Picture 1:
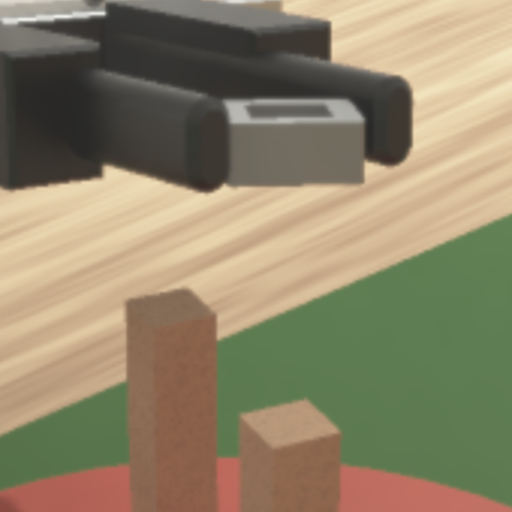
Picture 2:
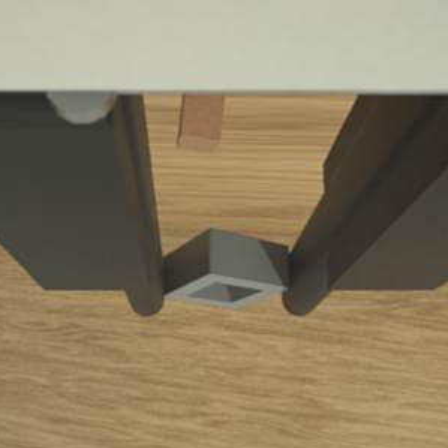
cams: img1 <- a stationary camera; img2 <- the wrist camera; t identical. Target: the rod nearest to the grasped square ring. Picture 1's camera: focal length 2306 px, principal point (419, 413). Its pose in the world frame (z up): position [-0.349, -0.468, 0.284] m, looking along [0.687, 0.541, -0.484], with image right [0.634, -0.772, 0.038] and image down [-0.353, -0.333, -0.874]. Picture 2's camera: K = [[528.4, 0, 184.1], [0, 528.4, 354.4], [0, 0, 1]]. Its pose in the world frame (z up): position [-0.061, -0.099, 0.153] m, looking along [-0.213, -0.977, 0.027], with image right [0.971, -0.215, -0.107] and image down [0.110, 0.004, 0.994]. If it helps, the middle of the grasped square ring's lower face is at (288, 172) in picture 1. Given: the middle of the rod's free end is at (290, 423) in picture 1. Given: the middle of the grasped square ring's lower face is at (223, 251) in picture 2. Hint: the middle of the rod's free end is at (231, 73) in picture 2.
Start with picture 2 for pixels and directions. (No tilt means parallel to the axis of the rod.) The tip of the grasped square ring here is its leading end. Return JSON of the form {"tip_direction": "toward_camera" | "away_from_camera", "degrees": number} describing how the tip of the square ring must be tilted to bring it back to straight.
{"tip_direction": "toward_camera", "degrees": 10}

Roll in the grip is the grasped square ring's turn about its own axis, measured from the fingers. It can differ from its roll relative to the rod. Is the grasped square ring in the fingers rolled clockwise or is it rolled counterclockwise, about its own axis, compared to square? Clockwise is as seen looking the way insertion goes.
Clockwise

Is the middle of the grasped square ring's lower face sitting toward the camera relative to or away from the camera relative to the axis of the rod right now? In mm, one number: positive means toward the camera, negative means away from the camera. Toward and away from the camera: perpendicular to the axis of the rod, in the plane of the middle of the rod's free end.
+4.7

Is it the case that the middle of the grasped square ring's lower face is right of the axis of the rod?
Yes

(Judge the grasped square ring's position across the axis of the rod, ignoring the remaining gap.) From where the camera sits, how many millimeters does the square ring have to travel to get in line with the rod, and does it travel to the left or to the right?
2.8 mm, to the left

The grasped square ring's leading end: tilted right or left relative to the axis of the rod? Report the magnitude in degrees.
Left, 6 degrees

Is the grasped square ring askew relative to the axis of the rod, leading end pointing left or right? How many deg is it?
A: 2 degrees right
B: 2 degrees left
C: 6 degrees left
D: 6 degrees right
C

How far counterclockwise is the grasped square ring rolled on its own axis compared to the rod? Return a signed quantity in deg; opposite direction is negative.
-21

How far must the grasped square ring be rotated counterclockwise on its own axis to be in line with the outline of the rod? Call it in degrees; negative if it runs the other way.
+21
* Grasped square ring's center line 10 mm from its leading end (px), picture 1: (288, 113)
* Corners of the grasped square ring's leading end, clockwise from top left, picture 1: (215, 161), (347, 158), (365, 184), (226, 188)
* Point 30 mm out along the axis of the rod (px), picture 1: (292, 269)
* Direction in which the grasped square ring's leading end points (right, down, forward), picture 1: [-0.01, 0.96, 0.29]
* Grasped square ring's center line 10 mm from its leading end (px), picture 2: (224, 291)
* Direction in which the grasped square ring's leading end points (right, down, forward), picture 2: [0.00, -0.99, 0.15]
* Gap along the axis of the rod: 45.3 mm
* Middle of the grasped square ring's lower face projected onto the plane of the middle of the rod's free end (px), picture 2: (244, 65)
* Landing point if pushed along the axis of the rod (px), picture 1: (286, 408)

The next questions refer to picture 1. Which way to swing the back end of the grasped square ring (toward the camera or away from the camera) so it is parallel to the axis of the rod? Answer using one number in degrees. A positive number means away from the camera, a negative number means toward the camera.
-12

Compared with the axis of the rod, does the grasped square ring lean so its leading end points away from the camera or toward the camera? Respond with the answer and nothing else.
Toward

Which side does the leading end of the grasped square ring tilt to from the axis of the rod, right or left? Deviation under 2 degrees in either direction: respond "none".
none

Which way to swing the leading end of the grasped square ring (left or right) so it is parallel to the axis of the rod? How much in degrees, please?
Left, 1 degree
